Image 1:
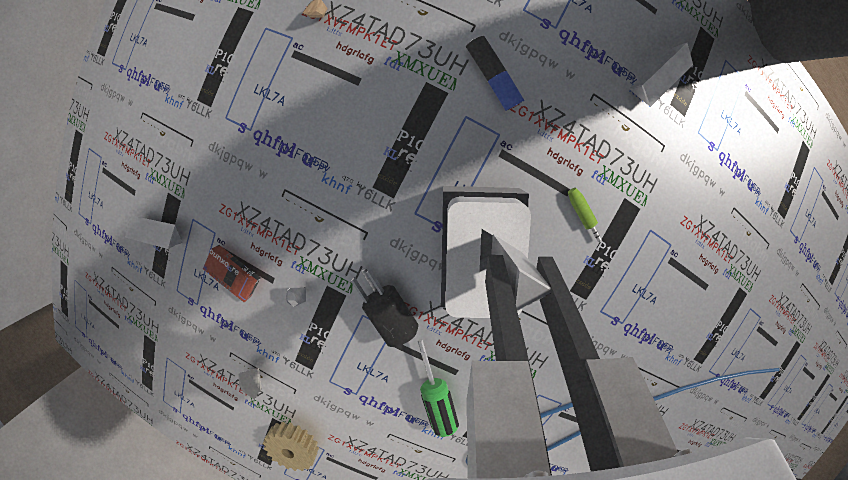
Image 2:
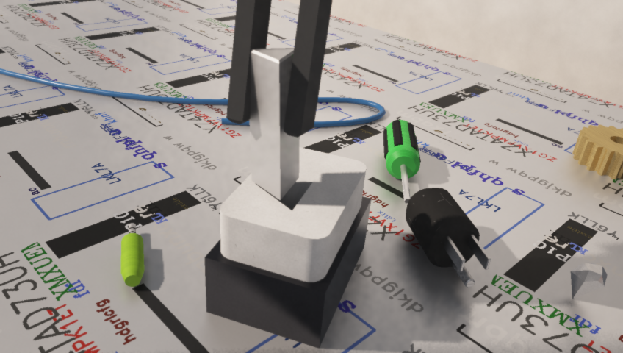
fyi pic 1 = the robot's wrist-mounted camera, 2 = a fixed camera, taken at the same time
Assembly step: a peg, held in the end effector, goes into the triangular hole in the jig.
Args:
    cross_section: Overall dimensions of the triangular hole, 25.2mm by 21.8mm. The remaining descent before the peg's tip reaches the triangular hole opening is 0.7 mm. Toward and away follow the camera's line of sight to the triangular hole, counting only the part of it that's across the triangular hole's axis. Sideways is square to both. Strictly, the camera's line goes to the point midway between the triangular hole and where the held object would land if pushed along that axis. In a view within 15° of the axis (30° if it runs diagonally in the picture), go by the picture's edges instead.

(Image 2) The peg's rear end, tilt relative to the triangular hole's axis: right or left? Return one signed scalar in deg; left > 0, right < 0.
3
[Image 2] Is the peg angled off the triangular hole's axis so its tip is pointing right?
yes
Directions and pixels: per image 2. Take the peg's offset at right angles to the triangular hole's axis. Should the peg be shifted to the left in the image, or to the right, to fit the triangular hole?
It should be shifted to the right.
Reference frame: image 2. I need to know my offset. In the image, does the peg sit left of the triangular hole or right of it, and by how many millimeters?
Left of it, 4 mm
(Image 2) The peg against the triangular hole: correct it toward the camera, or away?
toward the camera
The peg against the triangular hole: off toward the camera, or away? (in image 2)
away
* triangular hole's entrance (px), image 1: [493, 251]
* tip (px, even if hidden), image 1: [501, 251]
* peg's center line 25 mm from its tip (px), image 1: [511, 266]
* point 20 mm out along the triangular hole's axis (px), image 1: [498, 262]
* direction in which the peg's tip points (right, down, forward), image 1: [0.01, -0.25, 0.97]
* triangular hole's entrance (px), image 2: [286, 191]
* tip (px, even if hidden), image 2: [277, 187]
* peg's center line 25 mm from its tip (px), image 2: [276, 133]
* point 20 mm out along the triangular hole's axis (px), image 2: [289, 149]
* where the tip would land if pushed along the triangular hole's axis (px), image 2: [277, 188]
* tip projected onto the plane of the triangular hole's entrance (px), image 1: [501, 251]
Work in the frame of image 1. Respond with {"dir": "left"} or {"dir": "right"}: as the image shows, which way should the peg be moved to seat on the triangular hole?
{"dir": "left"}
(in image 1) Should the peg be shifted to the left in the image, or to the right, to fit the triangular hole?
It should be shifted to the left.
